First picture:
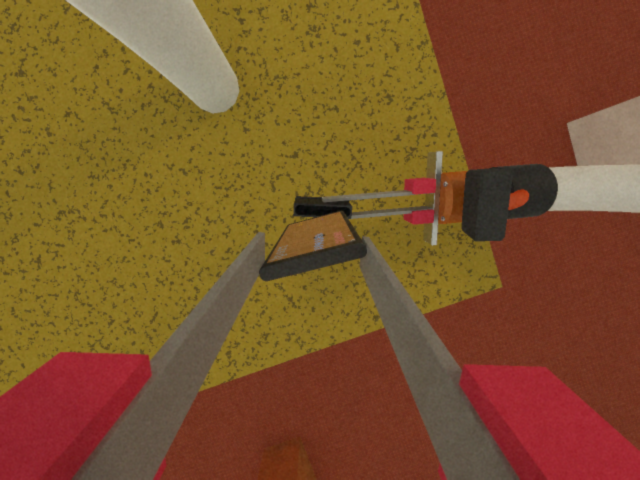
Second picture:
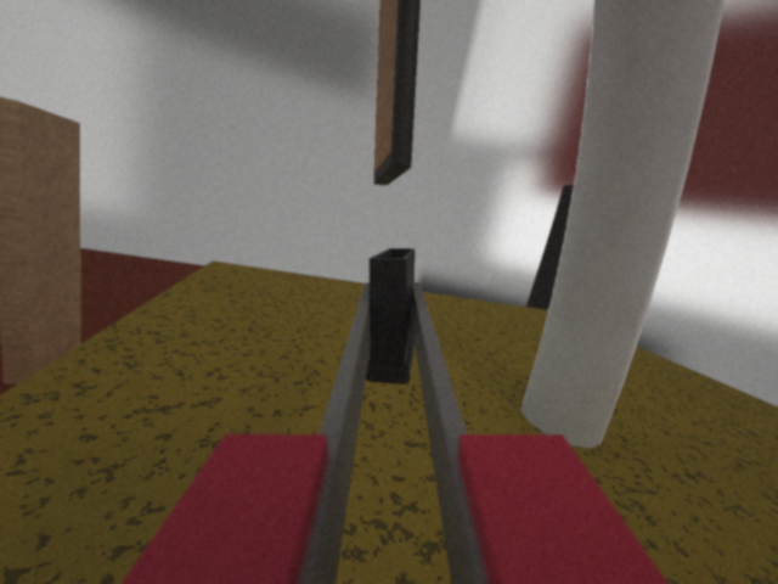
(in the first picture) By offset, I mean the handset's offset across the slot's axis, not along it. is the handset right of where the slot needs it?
no
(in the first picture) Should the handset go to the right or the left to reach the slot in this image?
The right
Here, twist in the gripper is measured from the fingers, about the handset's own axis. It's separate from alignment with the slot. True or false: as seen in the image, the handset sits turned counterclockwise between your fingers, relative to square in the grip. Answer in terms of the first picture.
True
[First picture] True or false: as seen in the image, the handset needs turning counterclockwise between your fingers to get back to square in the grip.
False
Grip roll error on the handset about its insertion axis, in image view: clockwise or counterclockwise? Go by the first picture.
counterclockwise
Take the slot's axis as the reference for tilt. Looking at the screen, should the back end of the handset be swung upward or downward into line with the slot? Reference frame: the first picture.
downward
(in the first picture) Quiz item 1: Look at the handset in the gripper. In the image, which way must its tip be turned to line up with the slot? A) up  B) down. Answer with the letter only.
A
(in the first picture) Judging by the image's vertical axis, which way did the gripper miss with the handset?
Down
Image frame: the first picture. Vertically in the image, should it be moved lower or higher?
Higher
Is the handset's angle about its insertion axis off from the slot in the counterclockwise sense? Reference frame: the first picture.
Yes.
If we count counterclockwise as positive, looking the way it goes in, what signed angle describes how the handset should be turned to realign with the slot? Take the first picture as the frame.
-17°
